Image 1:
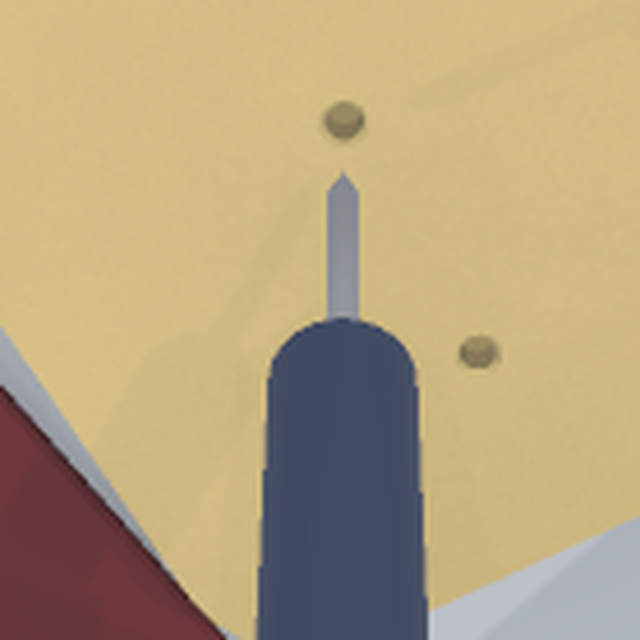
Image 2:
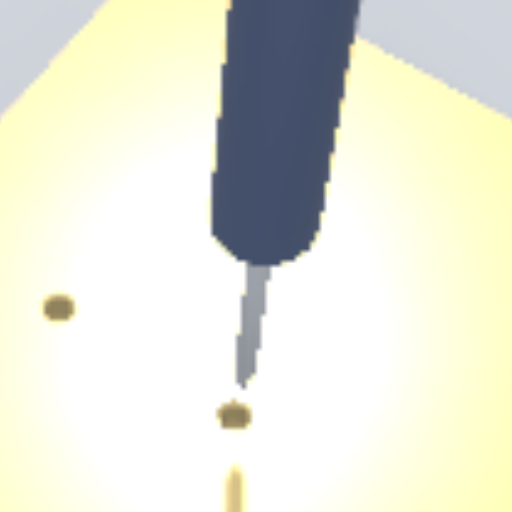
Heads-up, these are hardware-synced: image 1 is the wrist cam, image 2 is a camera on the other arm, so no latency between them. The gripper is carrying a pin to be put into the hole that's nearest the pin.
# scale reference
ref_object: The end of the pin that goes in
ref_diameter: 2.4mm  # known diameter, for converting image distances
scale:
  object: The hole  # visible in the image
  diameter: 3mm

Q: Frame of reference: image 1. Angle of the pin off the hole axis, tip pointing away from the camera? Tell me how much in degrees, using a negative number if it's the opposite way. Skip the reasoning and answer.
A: -2
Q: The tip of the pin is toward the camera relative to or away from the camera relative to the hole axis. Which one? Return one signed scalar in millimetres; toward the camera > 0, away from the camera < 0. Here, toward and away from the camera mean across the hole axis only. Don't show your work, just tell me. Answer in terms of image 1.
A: -1.0
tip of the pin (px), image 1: [343, 175]
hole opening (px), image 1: [344, 124]
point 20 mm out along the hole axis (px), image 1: [343, 232]
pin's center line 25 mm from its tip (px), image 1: [342, 334]
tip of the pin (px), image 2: [242, 388]
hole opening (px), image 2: [234, 415]
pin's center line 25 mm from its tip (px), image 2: [259, 259]
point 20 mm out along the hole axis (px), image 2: [244, 315]
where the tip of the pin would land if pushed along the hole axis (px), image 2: [238, 423]
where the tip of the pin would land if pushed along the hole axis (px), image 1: [343, 136]
